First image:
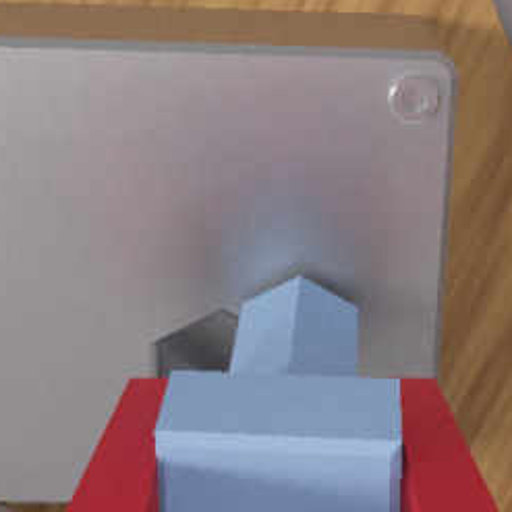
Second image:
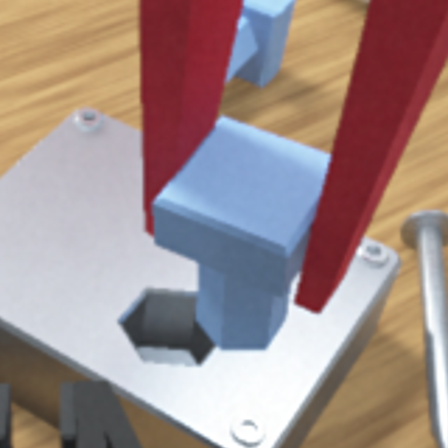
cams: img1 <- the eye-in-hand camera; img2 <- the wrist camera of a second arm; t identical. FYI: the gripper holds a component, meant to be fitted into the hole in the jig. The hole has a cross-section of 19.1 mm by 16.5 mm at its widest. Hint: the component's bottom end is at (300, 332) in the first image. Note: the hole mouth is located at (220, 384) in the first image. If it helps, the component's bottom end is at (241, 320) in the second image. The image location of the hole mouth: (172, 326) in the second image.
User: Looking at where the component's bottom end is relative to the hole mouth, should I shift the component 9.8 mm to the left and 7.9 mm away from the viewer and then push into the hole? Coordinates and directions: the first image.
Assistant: Not yet. Tilt the component's rear end 4° to the right and 6° toward the viewer, pivoting on its leading end. Then make that move, and push it straight in.
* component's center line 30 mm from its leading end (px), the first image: (282, 497)
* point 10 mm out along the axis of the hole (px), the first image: (216, 427)
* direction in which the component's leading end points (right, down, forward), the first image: [0.07, -0.30, 0.95]
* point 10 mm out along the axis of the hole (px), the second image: (179, 289)
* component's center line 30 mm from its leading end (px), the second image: (250, 208)
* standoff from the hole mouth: 1.0 mm
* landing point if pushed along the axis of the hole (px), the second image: (240, 324)
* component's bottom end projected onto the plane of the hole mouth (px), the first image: (300, 329)
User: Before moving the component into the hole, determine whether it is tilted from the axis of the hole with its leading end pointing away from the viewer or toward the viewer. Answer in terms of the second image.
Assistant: away
